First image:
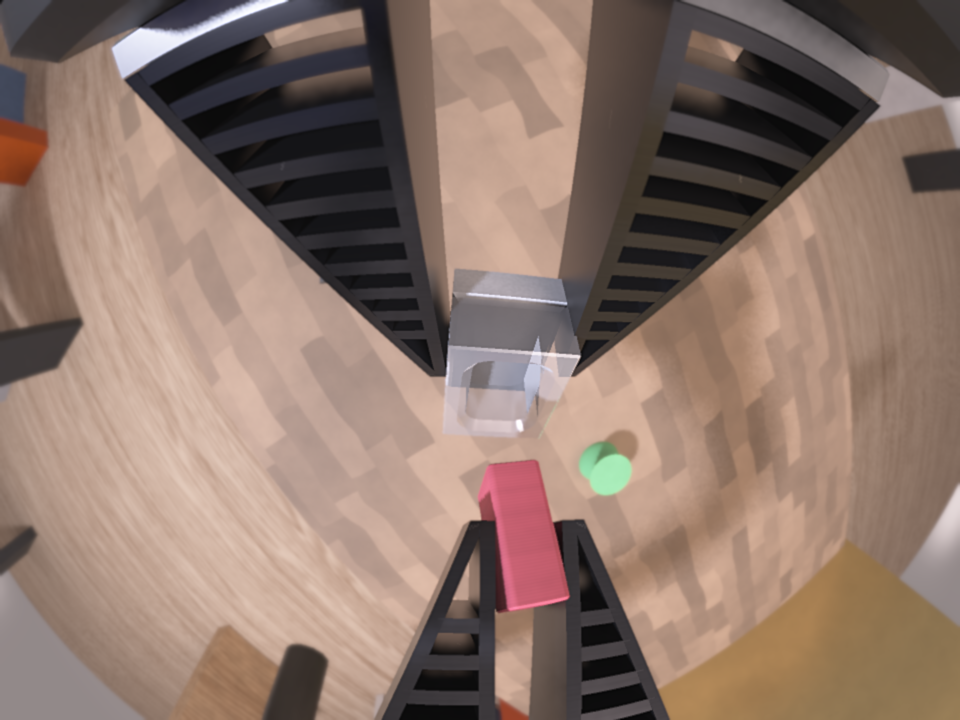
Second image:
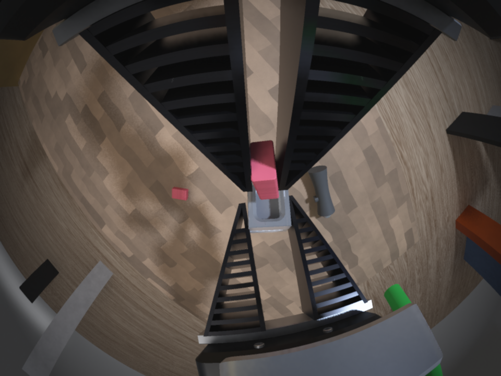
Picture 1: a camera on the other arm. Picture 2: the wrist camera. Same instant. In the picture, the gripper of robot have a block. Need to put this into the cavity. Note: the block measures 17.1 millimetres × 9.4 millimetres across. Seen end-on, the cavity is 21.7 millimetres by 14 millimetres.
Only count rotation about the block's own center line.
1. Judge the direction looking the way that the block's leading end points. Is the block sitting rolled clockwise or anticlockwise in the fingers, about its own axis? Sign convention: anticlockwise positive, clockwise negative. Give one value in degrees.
0

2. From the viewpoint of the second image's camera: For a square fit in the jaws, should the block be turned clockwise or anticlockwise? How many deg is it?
0°

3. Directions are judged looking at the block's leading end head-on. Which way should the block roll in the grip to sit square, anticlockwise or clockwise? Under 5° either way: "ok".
ok

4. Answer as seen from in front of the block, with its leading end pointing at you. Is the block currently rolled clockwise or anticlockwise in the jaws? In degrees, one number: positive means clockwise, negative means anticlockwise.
0
